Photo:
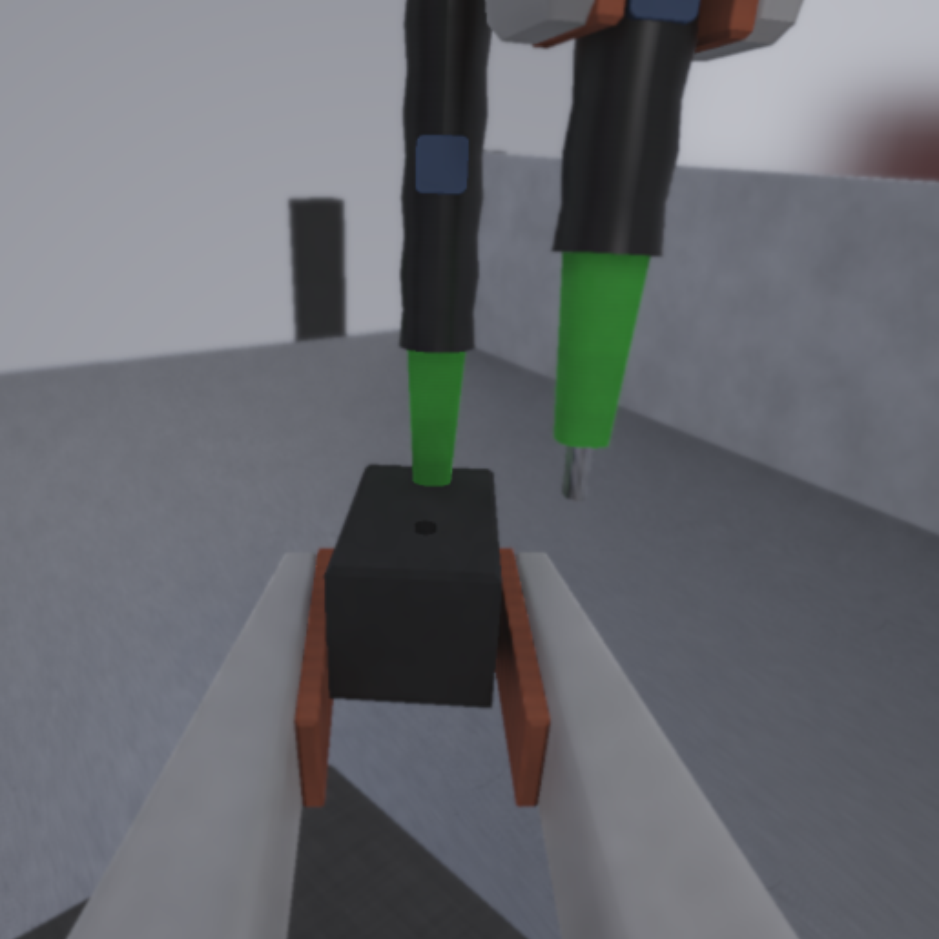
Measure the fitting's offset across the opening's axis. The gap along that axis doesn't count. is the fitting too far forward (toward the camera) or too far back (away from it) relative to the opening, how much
too far forward, 5.2 mm
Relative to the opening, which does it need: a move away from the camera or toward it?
away
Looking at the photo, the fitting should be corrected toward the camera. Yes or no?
No
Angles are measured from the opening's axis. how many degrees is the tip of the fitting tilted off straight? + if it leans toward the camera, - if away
+4°
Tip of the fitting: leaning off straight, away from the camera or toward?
Toward
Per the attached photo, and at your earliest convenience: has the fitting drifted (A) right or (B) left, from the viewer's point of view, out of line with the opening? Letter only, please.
A
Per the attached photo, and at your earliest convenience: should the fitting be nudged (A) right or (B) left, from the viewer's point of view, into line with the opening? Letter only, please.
B
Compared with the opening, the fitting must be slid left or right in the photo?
Left
